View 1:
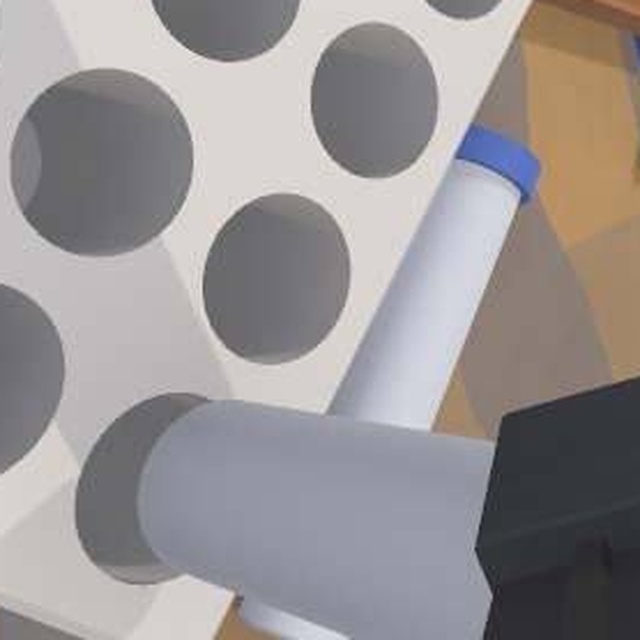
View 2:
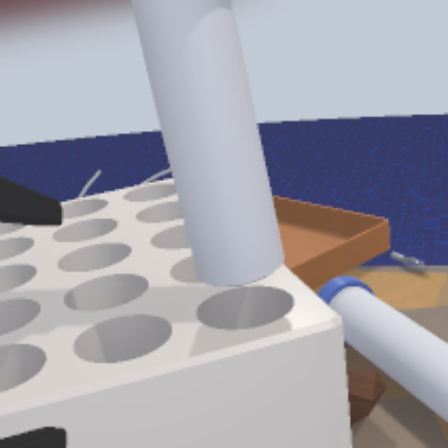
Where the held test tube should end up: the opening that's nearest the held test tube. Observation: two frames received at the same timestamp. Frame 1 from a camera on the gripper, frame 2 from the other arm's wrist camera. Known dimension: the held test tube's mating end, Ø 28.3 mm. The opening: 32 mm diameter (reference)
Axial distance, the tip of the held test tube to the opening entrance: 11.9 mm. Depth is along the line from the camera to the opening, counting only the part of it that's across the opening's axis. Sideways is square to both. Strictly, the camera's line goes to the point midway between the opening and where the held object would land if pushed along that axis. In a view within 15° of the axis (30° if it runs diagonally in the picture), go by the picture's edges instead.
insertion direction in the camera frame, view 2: [0.10, 0.92, 0.39]
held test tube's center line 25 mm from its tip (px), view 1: (292, 505)

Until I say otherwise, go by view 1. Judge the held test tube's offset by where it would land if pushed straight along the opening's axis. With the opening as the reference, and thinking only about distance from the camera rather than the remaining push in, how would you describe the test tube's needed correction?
Closer to the camera

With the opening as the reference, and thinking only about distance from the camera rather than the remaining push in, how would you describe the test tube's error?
Further from the camera than the target
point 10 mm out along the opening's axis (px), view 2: (240, 278)
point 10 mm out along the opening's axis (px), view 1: (196, 496)
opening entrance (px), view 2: (244, 306)
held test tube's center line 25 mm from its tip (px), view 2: (224, 195)

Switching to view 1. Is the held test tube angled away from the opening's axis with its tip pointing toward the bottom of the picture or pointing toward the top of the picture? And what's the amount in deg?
1 degree down
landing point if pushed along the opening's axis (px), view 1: (181, 474)

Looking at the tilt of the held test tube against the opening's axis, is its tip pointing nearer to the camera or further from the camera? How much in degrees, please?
5 degrees further

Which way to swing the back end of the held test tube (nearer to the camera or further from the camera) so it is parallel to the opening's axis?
further
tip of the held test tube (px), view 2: (241, 268)
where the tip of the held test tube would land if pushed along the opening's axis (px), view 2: (246, 302)
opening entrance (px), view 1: (166, 487)
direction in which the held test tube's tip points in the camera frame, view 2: [0.18, 0.89, 0.41]
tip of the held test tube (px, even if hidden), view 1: (217, 485)

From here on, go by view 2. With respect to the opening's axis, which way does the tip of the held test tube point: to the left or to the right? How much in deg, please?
5 degrees right
